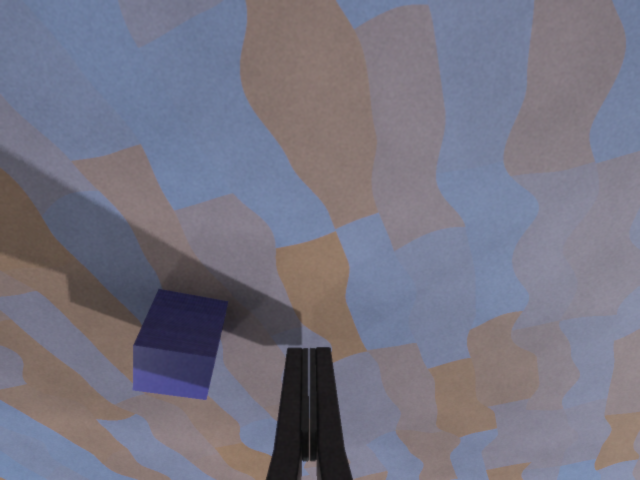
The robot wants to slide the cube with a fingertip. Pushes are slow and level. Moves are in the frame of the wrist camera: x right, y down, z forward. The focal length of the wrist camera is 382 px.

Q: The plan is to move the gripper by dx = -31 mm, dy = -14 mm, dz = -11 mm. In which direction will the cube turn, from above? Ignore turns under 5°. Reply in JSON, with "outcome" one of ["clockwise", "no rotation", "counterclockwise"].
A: {"outcome": "counterclockwise"}

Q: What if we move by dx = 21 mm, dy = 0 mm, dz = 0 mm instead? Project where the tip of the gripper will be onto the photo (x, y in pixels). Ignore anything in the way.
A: (377, 363)
